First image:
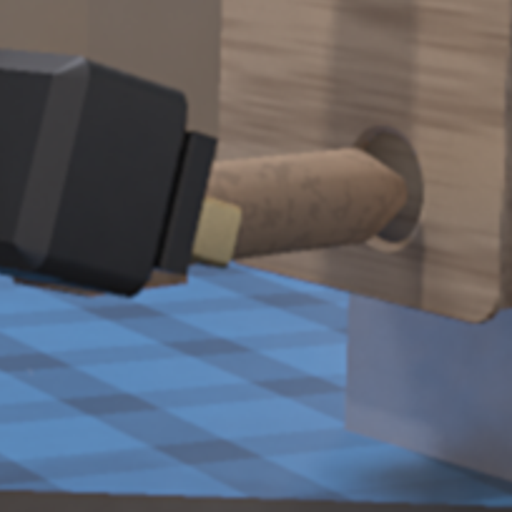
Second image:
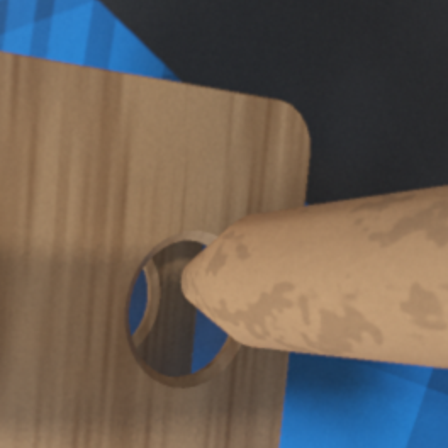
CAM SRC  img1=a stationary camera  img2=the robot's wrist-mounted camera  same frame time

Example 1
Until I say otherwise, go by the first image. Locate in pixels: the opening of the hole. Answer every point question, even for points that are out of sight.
[384, 188]
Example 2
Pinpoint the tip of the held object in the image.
[394, 191]
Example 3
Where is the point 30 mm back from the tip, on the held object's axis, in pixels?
[283, 204]
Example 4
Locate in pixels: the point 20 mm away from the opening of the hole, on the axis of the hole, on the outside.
[306, 195]
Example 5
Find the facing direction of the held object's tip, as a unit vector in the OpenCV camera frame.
[0.69, -0.07, 0.72]
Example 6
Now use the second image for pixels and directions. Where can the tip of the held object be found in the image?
[199, 281]
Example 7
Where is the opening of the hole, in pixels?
[190, 310]
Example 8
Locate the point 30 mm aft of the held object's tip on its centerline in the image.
[408, 278]
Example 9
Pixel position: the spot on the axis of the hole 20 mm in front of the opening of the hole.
[306, 327]
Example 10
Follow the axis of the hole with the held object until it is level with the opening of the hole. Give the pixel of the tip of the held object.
[193, 280]
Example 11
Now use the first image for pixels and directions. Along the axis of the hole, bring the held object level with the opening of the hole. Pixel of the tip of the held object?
[399, 191]
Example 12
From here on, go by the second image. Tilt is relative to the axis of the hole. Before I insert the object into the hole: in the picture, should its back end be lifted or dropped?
Dropped
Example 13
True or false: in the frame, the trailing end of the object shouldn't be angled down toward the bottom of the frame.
False
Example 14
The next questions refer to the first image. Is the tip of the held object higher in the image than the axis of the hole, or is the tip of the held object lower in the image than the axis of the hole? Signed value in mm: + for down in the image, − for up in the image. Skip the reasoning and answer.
0.9
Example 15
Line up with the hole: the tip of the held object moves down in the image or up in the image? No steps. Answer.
Up
